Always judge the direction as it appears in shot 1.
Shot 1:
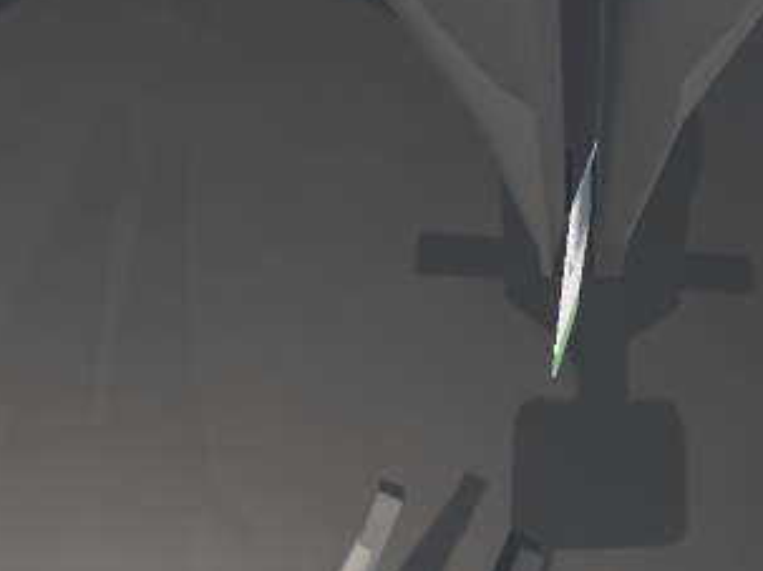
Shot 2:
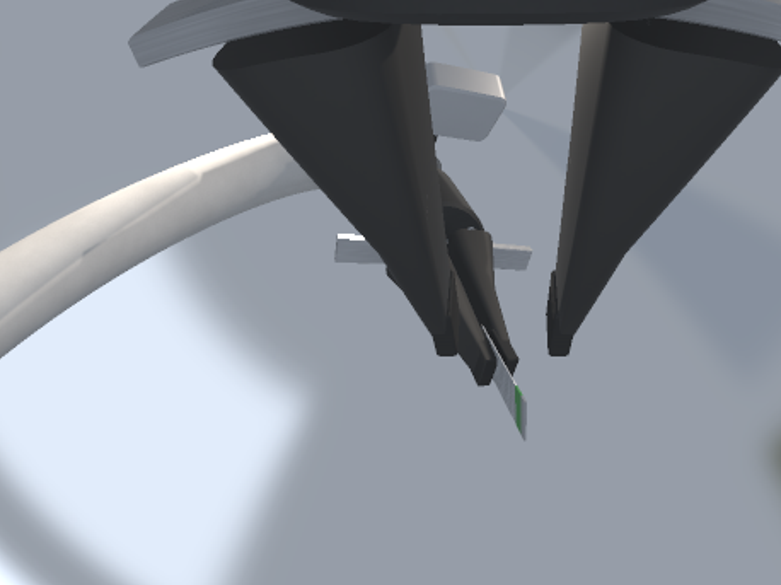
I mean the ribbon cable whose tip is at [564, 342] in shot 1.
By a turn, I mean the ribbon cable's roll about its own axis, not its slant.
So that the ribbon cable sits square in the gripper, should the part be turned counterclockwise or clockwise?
counterclockwise
